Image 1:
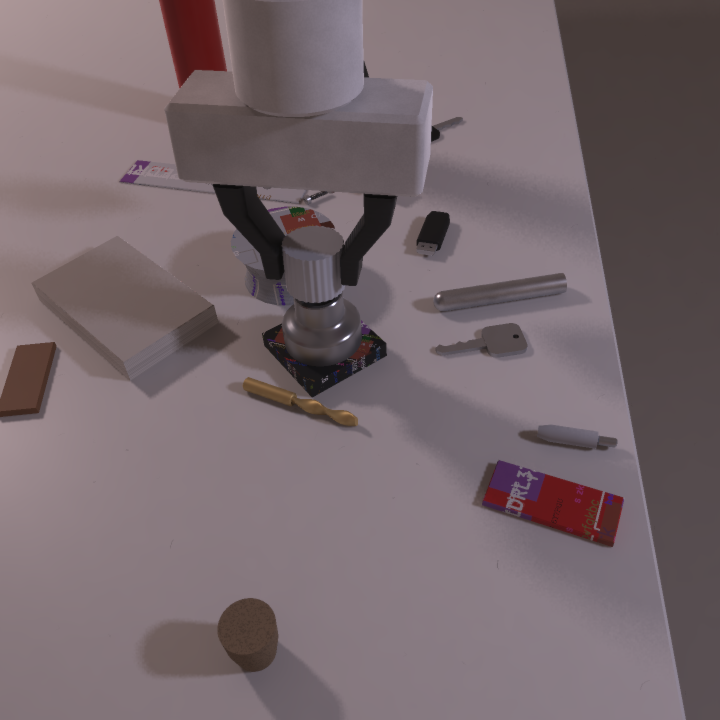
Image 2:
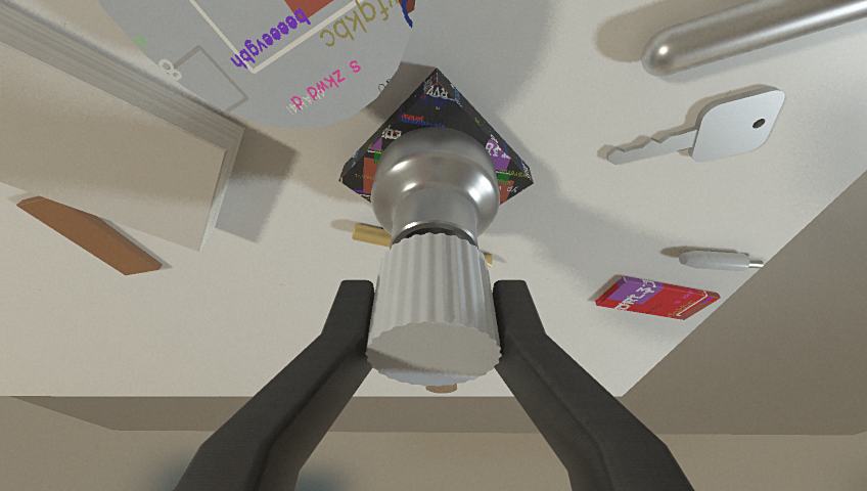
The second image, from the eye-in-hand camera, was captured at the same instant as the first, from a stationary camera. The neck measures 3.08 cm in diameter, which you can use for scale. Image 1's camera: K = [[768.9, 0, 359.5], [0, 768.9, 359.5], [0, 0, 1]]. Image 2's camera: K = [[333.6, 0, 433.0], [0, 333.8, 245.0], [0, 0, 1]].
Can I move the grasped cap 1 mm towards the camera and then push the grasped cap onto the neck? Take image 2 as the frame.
No. Swing the grasped cap's tail end 4° away from the camera, pivoting on its leading end. Then make that move, and slide it straight on.
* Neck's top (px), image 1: (317, 292)
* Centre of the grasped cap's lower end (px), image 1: (316, 284)
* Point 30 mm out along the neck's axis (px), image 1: (312, 253)
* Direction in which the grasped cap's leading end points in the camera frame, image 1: [0.02, 0.73, 0.68]
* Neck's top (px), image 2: (434, 253)
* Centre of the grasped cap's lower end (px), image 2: (433, 272)
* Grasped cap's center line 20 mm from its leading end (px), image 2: (433, 325)
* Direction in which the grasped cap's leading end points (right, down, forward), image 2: [0.00, -0.70, 0.71]
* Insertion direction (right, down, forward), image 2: [0.02, -0.75, 0.67]
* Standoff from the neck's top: 8 mm
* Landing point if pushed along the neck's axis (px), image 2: (433, 255)
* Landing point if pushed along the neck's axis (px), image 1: (317, 293)
